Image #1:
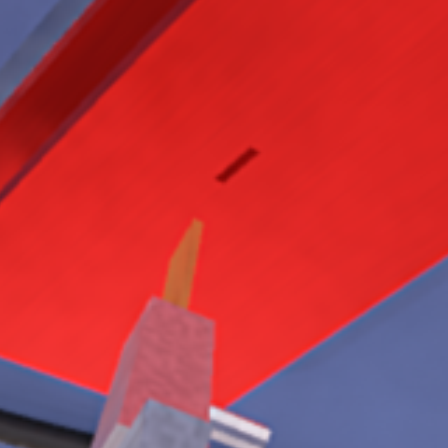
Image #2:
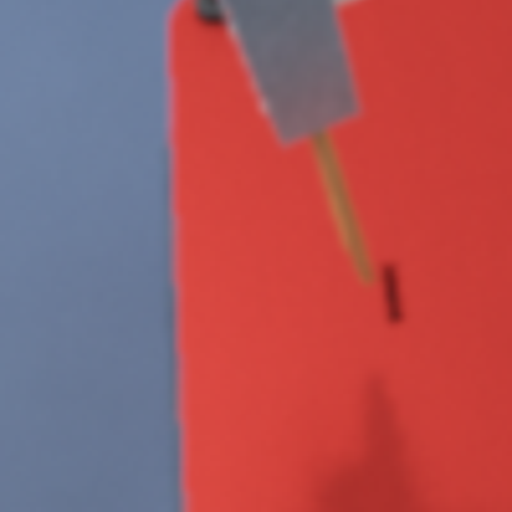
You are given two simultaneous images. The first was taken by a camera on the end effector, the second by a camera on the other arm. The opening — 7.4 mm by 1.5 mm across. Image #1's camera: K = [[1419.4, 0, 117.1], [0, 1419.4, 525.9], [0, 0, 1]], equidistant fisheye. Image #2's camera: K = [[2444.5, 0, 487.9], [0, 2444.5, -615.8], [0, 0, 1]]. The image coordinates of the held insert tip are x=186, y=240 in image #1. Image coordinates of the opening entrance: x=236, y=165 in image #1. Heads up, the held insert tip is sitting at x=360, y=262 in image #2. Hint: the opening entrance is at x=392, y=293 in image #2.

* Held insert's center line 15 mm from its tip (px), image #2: x=314, y=122
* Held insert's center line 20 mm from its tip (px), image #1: x=164, y=354
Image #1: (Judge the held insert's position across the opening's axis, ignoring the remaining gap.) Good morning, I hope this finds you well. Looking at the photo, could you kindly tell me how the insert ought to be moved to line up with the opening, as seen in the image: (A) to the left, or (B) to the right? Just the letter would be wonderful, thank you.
B
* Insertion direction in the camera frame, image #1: [0.04, -0.90, 0.43]
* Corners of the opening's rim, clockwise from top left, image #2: x=380, y=263, x=396, y=262, x=404, y=322, x=388, y=324
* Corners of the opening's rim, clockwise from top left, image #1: x=213, y=179, x=250, y=147, x=260, y=152, x=223, y=183
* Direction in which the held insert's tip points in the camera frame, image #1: [0.15, -0.75, 0.64]
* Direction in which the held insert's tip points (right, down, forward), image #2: [0.25, 0.92, 0.30]
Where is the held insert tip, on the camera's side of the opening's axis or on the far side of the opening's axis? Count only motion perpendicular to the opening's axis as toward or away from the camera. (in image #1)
Far side
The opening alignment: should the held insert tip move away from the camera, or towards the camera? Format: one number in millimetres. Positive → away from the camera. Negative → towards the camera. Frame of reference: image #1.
-2
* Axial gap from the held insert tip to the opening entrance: 10 mm
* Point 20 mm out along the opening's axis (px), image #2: x=389, y=125
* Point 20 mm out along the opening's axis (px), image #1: x=237, y=302
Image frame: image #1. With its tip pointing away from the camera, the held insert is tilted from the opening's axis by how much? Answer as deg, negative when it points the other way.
15
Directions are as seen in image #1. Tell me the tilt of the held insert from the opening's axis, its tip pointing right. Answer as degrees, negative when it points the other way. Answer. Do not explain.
6
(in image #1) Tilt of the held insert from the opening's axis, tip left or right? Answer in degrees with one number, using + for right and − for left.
6
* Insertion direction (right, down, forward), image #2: [0.00, 0.90, 0.43]
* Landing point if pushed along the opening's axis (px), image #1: x=188, y=178
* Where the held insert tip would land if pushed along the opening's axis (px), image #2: x=361, y=342
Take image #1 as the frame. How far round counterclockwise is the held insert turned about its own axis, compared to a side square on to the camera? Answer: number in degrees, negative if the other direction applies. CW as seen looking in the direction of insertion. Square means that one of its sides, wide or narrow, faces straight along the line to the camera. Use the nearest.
-15
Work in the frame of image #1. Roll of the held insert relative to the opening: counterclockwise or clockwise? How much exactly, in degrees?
12° counterclockwise
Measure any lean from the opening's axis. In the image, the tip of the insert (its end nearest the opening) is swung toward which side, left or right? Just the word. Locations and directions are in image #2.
right
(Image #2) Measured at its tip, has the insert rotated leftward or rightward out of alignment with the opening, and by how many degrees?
Rightward, 14°
